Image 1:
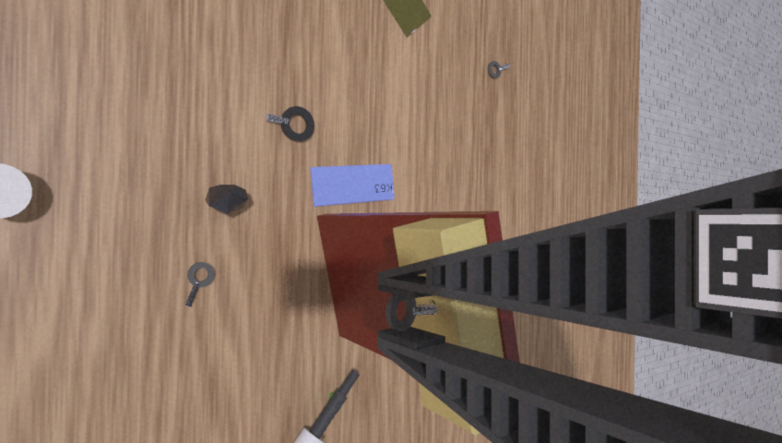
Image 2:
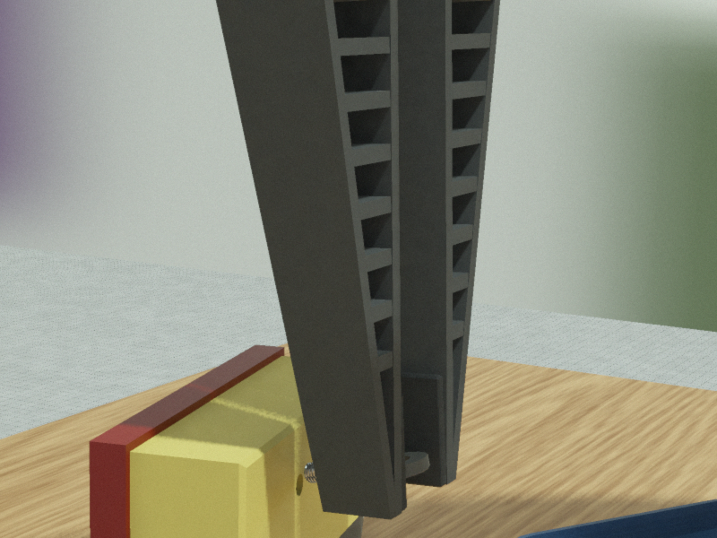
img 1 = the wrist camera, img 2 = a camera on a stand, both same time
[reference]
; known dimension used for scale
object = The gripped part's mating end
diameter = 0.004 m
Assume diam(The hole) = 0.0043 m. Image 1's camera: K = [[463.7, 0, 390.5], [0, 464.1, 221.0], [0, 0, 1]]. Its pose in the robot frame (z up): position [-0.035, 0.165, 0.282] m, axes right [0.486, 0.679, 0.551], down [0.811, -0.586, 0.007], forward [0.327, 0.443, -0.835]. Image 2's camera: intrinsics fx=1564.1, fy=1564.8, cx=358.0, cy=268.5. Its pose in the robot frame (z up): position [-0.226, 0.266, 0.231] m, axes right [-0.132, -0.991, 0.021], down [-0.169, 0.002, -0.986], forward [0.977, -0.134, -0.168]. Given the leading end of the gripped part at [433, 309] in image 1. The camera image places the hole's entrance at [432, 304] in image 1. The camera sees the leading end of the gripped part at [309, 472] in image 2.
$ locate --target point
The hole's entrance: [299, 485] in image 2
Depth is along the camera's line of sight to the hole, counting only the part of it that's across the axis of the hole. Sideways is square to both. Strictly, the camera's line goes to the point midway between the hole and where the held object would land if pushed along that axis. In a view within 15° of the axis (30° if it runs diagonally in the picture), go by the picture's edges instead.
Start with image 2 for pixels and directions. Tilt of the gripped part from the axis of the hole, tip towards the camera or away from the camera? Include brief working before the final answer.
If it were straight, the gripped part would be seen about 73° from end-on
It's seen about 51° from end-on
Its tail end leans 73 - 51 = 22° towards the camera, so its tip points away from the camera
=> away
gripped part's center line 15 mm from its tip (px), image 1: [408, 310]
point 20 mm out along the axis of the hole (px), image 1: [390, 320]
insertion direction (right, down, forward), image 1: [0.82, -0.20, 0.54]
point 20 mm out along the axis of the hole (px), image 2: [401, 496]
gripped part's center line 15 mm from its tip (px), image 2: [373, 468]
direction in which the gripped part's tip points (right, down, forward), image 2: [-0.80, 0.12, 0.59]
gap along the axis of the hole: 1.7 mm
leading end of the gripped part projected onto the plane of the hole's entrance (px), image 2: [301, 471]
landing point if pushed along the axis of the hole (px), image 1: [436, 308]
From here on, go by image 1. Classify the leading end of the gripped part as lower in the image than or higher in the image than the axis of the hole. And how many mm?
1.8 mm lower
